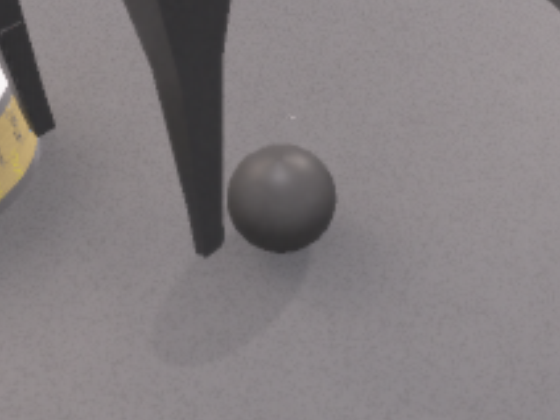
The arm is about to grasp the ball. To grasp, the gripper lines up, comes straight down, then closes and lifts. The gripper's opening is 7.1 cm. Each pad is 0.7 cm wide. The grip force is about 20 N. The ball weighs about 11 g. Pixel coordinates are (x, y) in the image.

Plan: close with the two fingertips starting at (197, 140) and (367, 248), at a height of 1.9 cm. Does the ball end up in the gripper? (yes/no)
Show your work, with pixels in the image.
Way in: clear.
The fingers overlap it by 1.4 cm from their tips.
Width at the pads: 3.1 cm
Once gripped, the pads press on it about 10° from head-on.
Weight: about 11 g
Center of mass: (281, 198), 0.1 cm horizontally from the middle of where it's gripped
The pads can hold that.
Answer: yes
